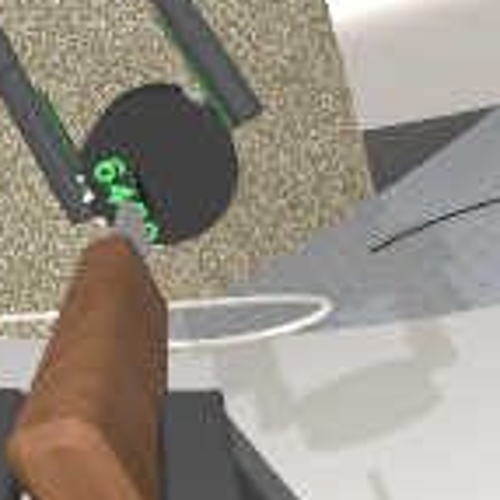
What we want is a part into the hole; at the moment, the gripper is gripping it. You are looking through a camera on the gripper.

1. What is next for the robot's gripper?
It's lined up and straight, so slide it straight in.
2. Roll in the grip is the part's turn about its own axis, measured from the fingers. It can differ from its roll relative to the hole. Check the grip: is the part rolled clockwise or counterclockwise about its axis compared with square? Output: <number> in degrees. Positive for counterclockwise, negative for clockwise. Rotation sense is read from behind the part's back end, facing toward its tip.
25.9
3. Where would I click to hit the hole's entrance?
(141, 191)
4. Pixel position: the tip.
(137, 213)
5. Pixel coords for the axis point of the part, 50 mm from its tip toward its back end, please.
(125, 281)
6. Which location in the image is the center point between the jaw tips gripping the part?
(92, 421)
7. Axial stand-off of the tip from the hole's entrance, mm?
Unclear from nearly end-on: about 18 to 41 mm. A look from the side would help.
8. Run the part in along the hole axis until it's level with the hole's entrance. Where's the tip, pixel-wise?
(141, 191)
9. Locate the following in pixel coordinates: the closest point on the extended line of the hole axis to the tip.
(137, 213)
